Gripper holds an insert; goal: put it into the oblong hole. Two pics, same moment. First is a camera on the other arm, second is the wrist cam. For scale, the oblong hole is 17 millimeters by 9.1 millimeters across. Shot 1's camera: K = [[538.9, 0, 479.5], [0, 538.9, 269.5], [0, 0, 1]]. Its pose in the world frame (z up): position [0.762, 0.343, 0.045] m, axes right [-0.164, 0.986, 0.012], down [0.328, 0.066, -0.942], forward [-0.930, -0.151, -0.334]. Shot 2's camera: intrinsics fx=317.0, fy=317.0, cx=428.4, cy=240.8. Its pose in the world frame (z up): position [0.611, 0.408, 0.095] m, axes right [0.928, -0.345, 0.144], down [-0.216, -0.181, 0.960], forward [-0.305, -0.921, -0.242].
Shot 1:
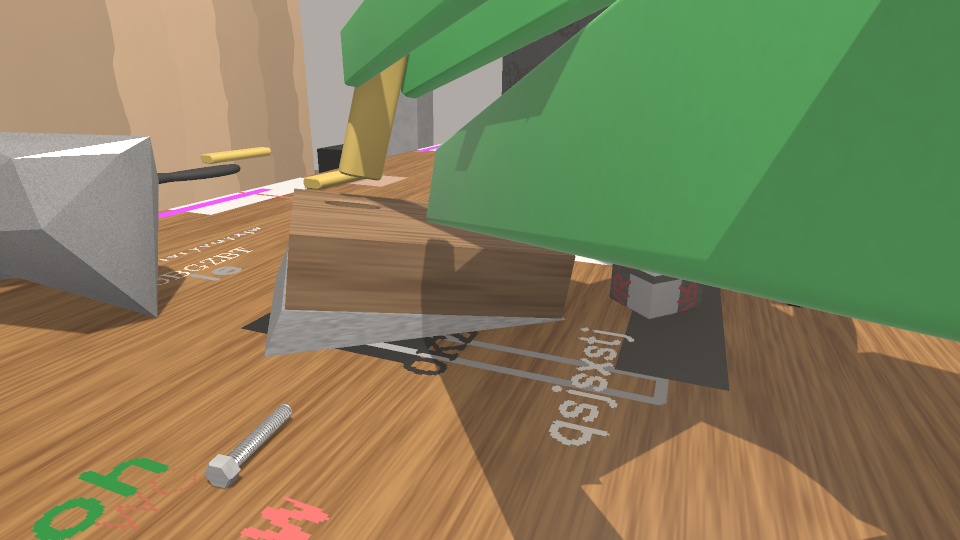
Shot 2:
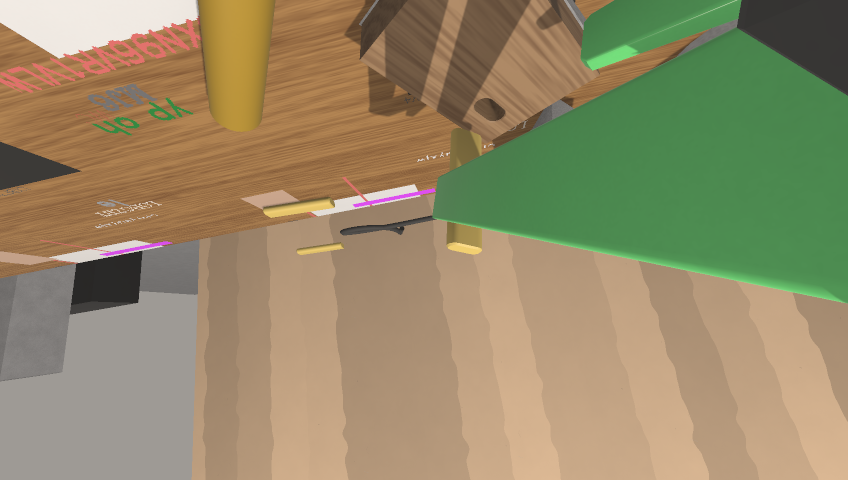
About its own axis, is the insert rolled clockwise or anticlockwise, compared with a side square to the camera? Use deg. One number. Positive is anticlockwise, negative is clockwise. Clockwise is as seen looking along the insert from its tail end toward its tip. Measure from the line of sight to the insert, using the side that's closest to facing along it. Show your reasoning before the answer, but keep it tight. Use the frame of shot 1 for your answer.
Across its tip, its midline runs from (341, 173) to (377, 179)
Square to the camera, that would run from (339, 171) to (379, 181)
So it's rolled about 28° anticlockwise
Final answer: 28
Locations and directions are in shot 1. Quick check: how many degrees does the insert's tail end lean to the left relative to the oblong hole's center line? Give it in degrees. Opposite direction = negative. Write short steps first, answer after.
Tip at (359, 176)
30 mm back along its center line: (378, 84)
If it were straight, that would be at (368, 81)
The difference has a component of 10.4 px to the right
At about 3.25 px/mm, that's 10.4 / 3.25 = 3.2 mm
Its tail end leans asin(3.2 / 30) = 6° that way, so its tip points to the left
Final answer: -6
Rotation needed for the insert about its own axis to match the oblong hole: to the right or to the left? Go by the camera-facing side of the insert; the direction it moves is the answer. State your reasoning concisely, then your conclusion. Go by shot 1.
Across its tip, its midline runs from (341, 173) to (377, 179)
Matched to the oblong hole, that would run from (339, 172) to (379, 180)
So it's rolled about 21° to the right
Final answer: Left
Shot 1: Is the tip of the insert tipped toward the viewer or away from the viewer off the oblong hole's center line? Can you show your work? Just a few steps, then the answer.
If it were straight, the insert would be seen about 81° from end-on
It's seen about 83° from end-on
Its tail end leans 83 - 81 = 2° away from the viewer, so its tip points toward the viewer
Final answer: Toward
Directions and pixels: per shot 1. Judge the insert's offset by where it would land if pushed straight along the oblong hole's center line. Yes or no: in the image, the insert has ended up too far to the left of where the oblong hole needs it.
No
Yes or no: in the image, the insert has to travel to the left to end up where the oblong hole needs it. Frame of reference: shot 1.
Yes
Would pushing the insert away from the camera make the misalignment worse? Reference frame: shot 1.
Yes
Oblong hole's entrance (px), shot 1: (353, 204)
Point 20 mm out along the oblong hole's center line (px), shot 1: (358, 139)
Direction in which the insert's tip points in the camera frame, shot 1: [-0.25, 0.94, 0.23]
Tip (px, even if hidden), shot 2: (466, 134)
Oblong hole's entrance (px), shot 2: (489, 110)
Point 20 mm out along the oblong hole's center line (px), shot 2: (494, 147)
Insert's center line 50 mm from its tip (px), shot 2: (464, 231)
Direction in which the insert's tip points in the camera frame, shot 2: [0.06, -0.91, 0.40]
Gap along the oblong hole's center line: 6.8 mm
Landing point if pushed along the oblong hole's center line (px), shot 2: (465, 122)
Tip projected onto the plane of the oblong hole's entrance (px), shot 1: (357, 196)
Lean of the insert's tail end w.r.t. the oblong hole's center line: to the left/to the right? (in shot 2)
Left
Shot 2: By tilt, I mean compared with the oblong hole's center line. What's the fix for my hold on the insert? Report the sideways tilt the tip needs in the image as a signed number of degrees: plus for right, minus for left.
-4°
